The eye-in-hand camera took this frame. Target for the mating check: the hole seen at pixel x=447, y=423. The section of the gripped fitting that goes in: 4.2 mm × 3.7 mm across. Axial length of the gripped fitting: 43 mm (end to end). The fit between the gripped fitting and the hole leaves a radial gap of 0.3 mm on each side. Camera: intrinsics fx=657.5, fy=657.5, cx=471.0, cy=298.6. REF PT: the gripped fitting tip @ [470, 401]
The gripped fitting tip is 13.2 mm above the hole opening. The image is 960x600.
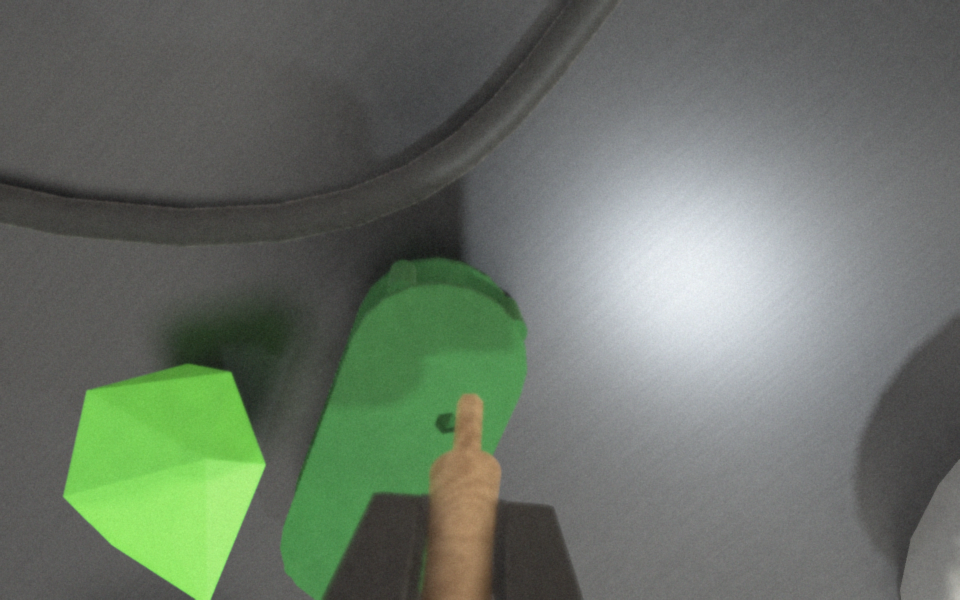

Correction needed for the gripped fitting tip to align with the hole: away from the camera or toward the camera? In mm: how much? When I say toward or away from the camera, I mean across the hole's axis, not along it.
11.3 mm away
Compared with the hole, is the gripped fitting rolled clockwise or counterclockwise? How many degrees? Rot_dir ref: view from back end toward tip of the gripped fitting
2 degrees clockwise
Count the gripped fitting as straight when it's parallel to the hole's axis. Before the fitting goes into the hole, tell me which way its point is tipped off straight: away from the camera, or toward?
Toward
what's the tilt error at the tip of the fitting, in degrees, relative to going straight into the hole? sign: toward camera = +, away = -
+17°
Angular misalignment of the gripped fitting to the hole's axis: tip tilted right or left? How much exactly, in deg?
9 degrees right
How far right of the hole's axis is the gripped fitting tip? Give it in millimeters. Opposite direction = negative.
4.5
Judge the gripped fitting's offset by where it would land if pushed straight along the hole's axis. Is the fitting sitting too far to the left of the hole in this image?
No
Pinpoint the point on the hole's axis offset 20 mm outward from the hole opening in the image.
[452, 488]
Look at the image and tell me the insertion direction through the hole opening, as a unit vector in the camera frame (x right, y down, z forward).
[-0.07, -0.34, 0.94]
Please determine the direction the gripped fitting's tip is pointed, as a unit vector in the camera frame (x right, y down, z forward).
[0.05, -0.60, 0.80]
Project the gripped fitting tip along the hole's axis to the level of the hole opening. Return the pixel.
[465, 366]
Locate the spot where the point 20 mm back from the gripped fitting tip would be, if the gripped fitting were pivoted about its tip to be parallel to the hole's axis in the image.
[481, 473]
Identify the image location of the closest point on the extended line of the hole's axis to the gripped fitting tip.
[450, 463]
